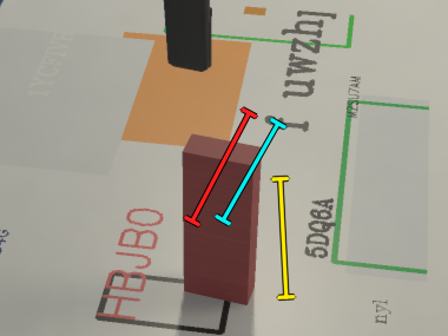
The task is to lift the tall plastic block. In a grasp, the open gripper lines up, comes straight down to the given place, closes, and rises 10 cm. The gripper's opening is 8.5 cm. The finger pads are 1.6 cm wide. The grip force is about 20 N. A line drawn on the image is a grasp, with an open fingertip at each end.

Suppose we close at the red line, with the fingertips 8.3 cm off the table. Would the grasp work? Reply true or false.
true
